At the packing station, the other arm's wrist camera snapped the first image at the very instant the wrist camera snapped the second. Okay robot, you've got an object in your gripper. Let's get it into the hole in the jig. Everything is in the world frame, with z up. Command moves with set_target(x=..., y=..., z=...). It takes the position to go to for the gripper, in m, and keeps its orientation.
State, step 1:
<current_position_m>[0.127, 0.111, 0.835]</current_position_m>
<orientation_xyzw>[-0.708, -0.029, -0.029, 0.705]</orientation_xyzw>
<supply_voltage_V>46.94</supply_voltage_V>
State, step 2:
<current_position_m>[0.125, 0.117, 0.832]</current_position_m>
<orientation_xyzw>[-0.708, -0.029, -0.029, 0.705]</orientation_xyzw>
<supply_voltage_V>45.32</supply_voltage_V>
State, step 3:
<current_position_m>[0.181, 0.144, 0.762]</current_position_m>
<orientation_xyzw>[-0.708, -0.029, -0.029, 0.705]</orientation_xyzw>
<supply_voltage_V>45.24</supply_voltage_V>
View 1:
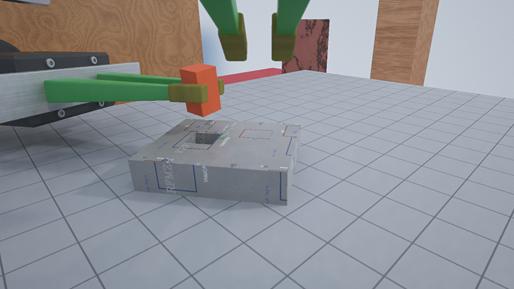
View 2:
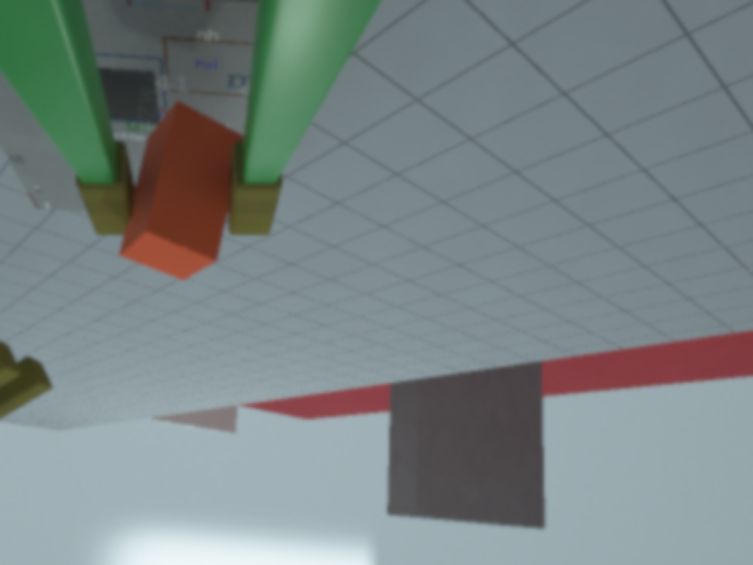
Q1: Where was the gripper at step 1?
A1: [0.127, 0.111, 0.835]
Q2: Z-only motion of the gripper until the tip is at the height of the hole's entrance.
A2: set_target(x=0.181, y=0.144, z=0.751)
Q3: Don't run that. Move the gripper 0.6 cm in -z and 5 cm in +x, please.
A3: set_target(x=0.231, y=0.144, z=0.756)
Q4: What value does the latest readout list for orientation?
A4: [-0.708, -0.029, -0.029, 0.705]
